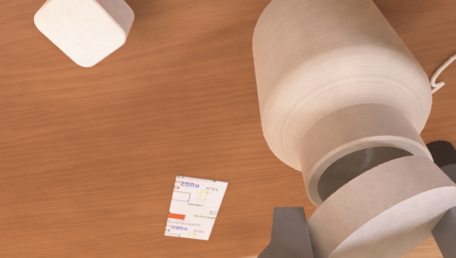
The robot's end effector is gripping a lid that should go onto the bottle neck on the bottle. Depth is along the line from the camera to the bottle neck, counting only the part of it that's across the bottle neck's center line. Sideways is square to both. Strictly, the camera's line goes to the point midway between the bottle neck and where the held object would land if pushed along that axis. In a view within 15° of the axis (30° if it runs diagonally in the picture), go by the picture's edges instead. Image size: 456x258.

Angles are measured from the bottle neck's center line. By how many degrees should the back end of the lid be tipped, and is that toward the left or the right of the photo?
17°, toward the left.

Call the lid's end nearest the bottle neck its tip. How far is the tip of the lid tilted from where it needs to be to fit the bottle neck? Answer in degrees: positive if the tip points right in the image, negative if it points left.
-17°

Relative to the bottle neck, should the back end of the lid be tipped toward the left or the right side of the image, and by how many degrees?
Toward the left side, 17 degrees

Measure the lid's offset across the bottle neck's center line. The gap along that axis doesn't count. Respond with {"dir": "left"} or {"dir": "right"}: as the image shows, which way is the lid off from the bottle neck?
{"dir": "left"}

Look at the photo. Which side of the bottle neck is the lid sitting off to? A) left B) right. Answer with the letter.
A

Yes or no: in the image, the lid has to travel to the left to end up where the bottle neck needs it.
No

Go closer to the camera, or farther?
Farther.

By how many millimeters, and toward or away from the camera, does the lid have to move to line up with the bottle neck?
2 mm away from the camera.

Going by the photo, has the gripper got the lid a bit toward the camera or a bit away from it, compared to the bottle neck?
A bit toward the camera, 2 mm.

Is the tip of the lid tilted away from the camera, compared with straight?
No
